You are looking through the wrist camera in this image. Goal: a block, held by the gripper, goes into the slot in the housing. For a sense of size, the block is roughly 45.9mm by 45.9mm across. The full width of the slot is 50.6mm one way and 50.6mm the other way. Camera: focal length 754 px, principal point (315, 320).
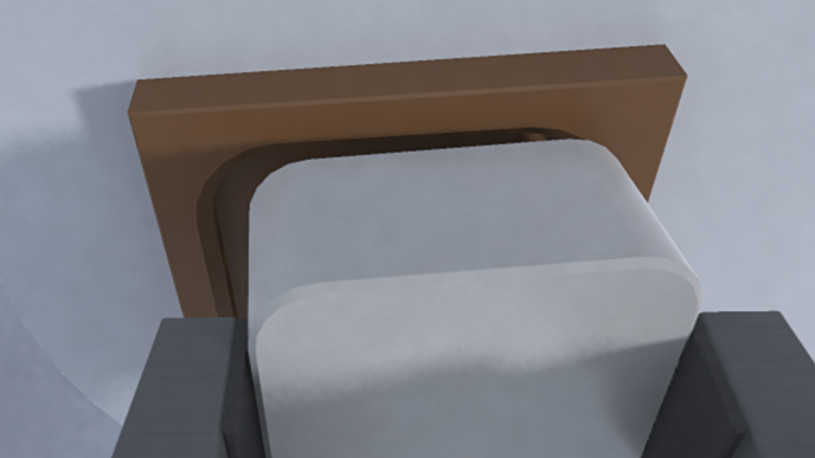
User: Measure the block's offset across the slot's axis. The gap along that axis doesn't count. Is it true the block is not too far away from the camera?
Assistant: Yes
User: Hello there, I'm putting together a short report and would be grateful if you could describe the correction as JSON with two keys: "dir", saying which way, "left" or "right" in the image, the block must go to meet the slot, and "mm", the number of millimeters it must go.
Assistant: {"dir": "left", "mm": 4}
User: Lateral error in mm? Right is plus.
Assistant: 4 mm
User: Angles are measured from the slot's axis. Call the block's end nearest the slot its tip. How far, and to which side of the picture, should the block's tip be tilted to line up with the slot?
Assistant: 3° to the right
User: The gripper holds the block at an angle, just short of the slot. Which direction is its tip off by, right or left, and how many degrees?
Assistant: Left, 3 degrees
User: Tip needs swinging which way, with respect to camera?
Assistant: Toward the camera.
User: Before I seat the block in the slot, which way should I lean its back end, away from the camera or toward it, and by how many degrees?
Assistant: Away from the camera, by 3 degrees.
